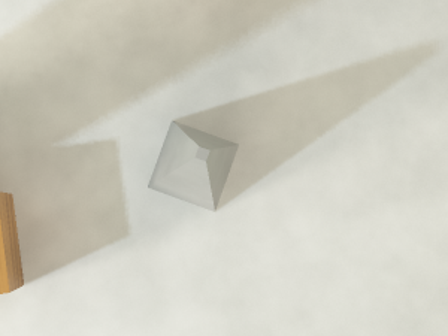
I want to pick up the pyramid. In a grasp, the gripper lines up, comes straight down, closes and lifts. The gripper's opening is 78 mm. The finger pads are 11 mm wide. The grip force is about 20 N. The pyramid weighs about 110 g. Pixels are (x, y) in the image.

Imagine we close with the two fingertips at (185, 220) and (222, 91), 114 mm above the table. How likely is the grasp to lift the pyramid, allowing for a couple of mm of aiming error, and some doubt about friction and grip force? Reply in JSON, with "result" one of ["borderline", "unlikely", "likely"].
{"result": "likely"}
